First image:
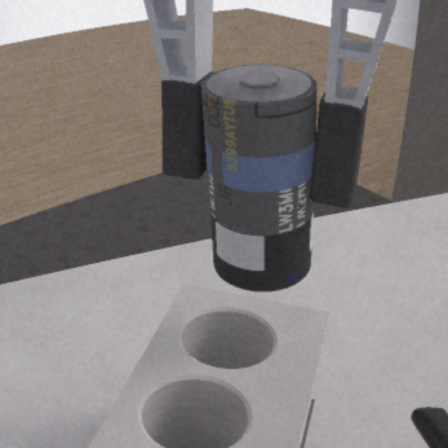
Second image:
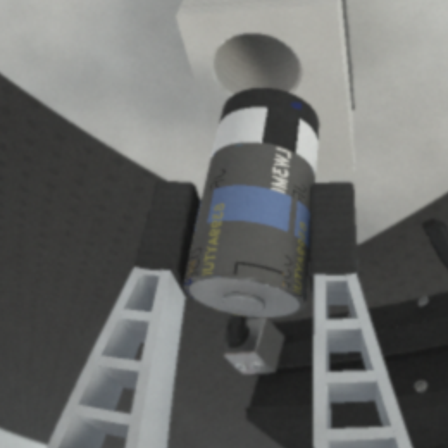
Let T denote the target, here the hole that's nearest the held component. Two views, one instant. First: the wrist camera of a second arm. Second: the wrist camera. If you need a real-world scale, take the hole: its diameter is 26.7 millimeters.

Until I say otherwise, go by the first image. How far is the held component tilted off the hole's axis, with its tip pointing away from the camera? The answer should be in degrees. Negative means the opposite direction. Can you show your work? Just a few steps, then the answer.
Tip at [262, 262]
50 mm back along its center line: [258, 81]
If it were straight, that would be at [276, 76]
The difference has a component of 5.4 px nearer to the camera
At about 1.13 px/mm, that's 5.4 / 1.13 = 4.8 mm
Its back end leans asin(4.8 / 50) = 6° that way, so its tip points further from the camera
Answer: +6

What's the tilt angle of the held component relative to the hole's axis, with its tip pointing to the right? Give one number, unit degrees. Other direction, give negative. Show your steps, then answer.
Tip at [262, 262]
50 mm back along its center line: [258, 81]
If it were straight, that would be at [276, 76]
The difference has a component of 17.8 px to the left
At about 4.43 px/mm, that's 17.8 / 4.43 = 4.0 mm
Its back end leans asin(4.0 / 50) = 5° that way, so its tip points to the right
Answer: +5
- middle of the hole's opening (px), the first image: [228, 336]
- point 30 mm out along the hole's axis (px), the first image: [234, 244]
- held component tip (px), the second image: [270, 119]
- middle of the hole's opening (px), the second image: [255, 70]
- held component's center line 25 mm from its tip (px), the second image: [257, 200]
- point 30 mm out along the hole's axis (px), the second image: [243, 142]
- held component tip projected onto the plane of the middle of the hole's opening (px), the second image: [277, 62]
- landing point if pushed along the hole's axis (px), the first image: [254, 335]
